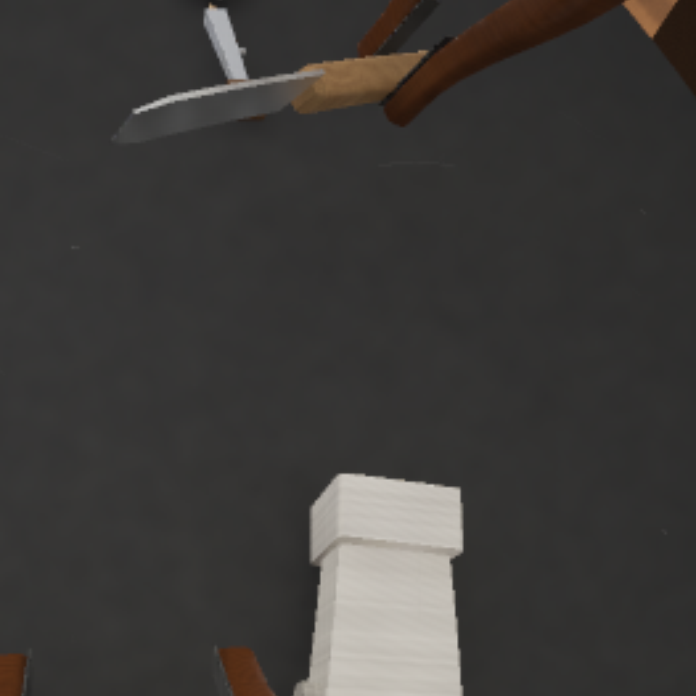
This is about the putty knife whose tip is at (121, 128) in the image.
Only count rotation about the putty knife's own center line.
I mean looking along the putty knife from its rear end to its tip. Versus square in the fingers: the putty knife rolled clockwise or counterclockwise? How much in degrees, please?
9.0° counterclockwise
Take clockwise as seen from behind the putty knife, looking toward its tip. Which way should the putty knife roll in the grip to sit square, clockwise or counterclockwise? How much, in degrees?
9.0° clockwise
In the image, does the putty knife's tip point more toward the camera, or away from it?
toward
